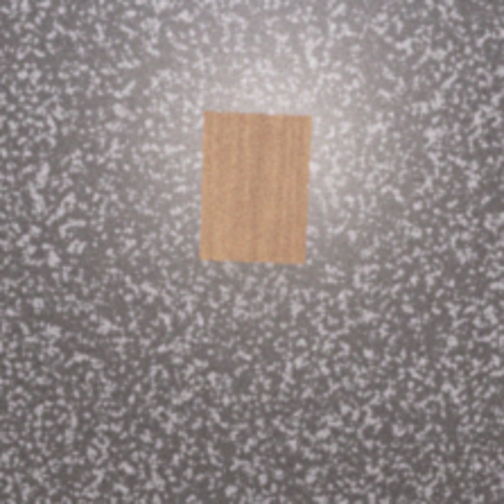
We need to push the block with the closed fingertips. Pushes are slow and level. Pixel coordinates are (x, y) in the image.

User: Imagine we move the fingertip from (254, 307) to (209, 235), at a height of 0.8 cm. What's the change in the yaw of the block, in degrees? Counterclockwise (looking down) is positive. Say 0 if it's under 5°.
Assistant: -19
